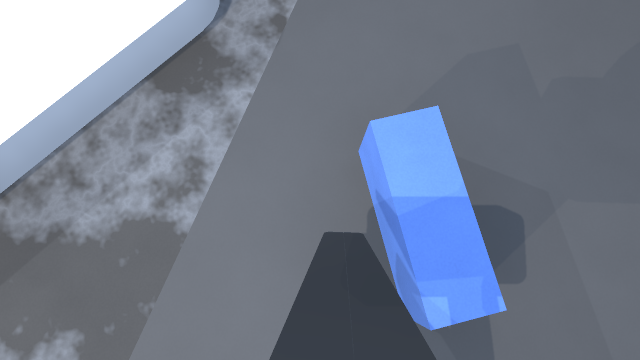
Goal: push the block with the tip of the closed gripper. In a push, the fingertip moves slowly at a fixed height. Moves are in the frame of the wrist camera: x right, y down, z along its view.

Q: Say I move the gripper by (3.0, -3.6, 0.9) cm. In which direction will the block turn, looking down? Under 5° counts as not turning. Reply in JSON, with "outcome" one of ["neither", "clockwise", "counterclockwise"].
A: {"outcome": "clockwise"}
